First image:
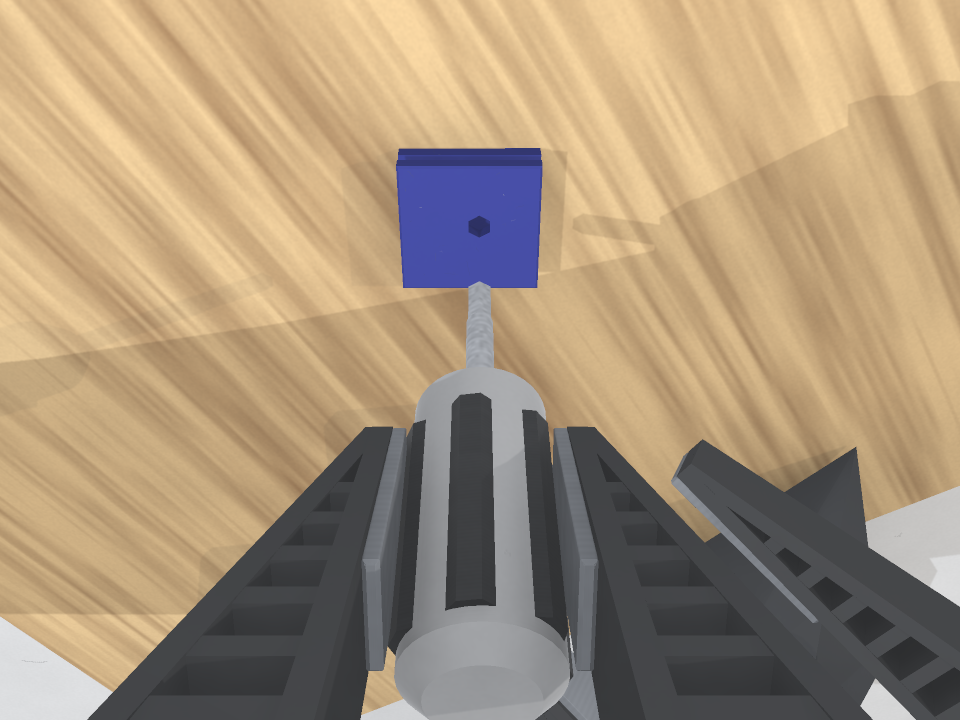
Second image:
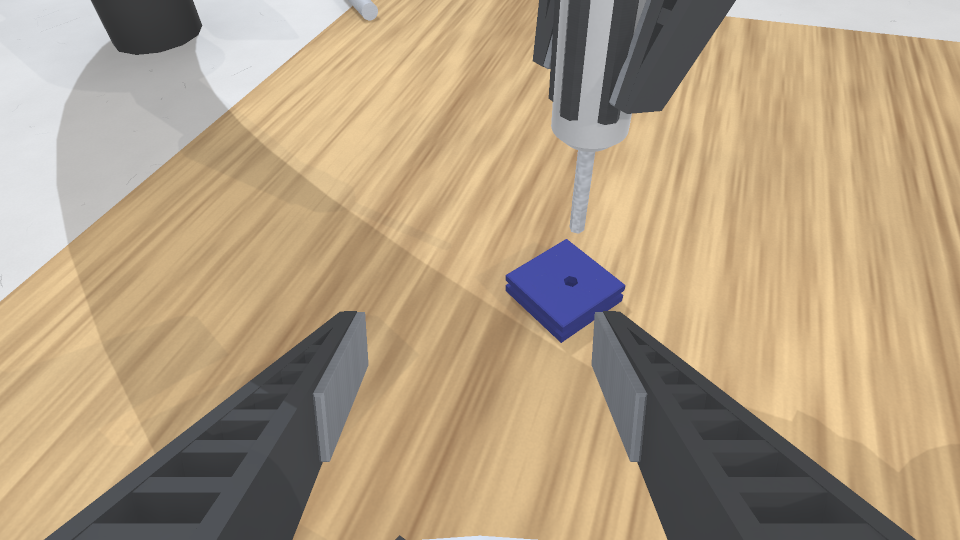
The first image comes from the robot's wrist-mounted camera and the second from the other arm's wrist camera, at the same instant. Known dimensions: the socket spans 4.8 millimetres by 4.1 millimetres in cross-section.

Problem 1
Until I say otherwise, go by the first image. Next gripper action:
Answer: It's lined up and straight, so guide it straight in.
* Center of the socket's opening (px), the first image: (479, 226)
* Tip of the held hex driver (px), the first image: (479, 291)
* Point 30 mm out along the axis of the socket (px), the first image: (479, 313)
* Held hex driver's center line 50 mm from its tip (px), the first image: (480, 496)
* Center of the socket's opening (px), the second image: (570, 281)
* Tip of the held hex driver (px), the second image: (576, 229)
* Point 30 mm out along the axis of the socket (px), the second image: (579, 210)
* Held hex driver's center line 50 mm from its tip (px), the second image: (597, 66)
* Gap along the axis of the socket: 23 mm
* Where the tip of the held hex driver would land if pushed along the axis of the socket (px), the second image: (570, 281)
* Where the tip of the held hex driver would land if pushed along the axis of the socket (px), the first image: (479, 227)
